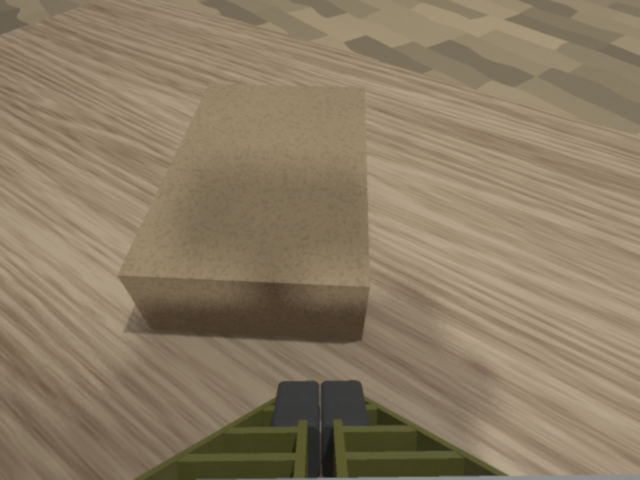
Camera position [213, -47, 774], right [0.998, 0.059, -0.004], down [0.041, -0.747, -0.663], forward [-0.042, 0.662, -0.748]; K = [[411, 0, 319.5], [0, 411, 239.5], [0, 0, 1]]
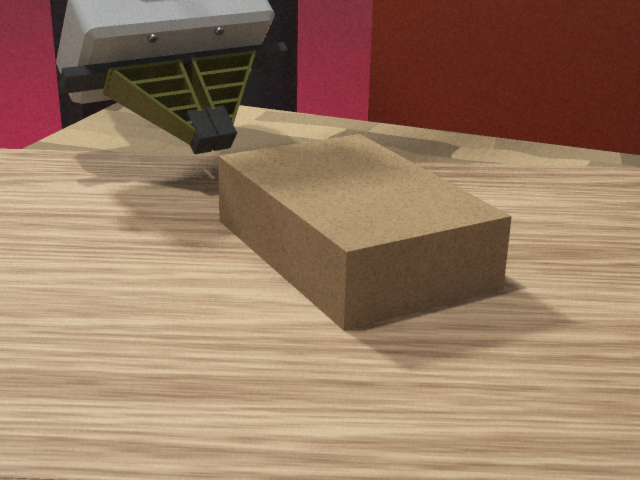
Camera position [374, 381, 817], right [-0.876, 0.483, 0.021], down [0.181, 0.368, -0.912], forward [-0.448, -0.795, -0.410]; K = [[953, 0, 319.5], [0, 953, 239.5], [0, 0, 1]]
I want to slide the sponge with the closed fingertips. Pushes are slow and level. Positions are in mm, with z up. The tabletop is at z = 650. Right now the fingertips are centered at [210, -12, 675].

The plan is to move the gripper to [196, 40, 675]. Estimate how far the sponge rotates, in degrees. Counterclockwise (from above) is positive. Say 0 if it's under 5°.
0

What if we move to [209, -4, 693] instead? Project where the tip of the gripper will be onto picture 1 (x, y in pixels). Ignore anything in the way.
[317, 338]

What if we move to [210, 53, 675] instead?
[331, 213]
